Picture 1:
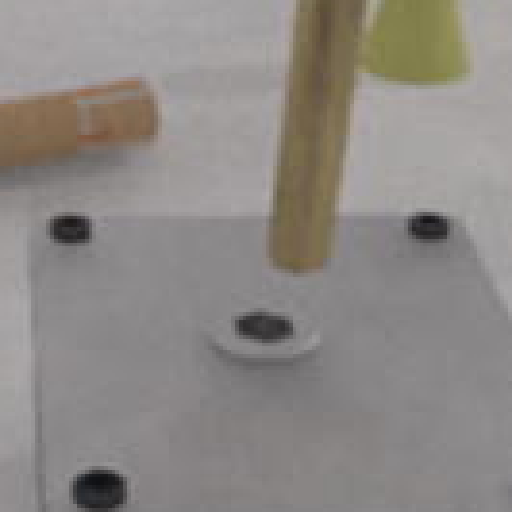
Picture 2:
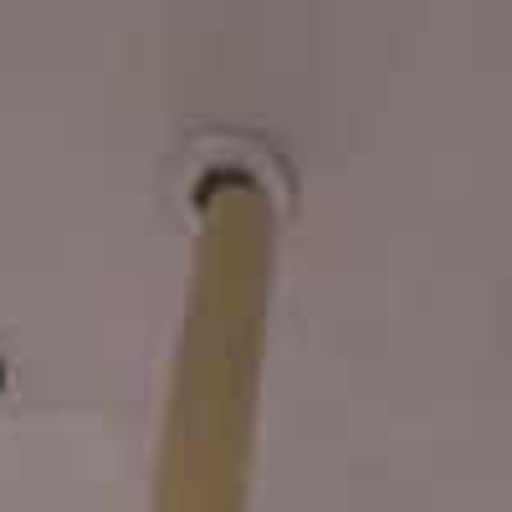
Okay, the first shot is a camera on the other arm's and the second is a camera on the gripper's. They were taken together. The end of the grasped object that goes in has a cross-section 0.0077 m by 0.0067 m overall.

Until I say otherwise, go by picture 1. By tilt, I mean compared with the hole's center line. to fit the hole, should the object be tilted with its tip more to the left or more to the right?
right
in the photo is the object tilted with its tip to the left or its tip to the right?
left
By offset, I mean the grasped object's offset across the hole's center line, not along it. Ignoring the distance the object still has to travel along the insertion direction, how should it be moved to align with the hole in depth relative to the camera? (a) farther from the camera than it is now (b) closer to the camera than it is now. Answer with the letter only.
a
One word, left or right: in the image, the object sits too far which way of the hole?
right
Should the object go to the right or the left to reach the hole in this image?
The left
